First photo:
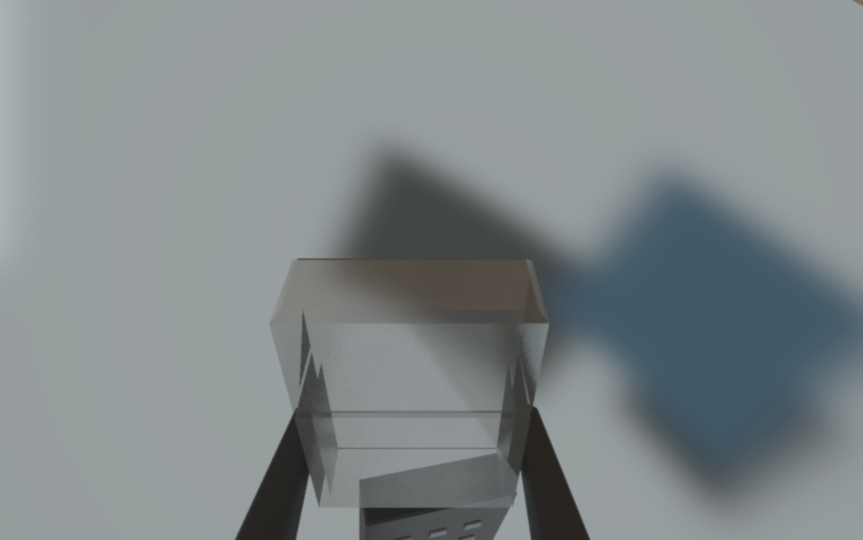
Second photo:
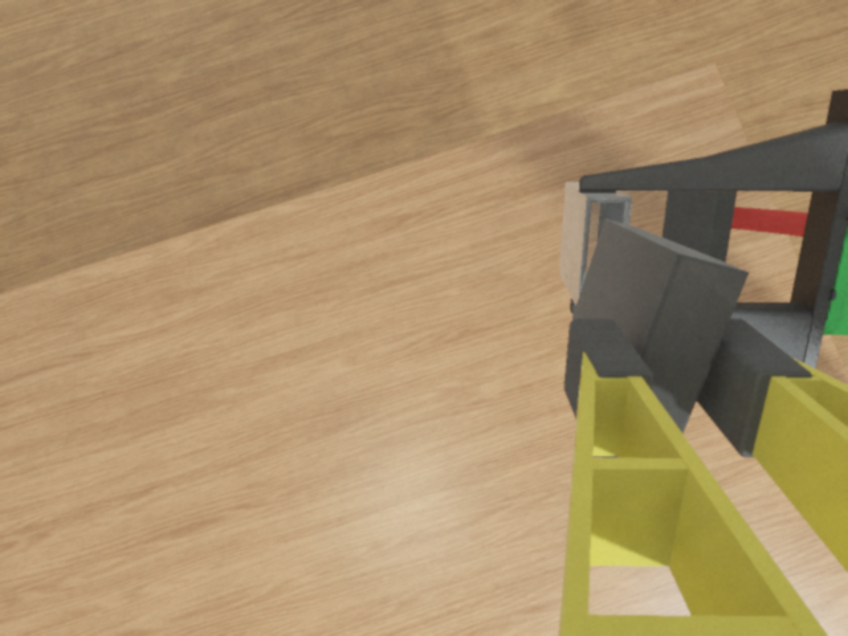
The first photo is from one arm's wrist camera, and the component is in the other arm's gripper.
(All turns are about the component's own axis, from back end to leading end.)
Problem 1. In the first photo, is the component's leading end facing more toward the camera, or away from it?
toward
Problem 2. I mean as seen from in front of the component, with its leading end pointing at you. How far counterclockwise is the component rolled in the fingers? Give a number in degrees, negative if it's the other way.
15
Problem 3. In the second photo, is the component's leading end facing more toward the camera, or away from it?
away
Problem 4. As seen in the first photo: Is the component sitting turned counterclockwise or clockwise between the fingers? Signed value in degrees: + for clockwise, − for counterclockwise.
-15
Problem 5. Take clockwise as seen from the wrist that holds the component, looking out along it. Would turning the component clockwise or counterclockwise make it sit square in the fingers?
counterclockwise
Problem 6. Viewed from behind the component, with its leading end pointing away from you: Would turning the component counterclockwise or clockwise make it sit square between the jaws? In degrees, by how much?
counterclockwise, 15 degrees
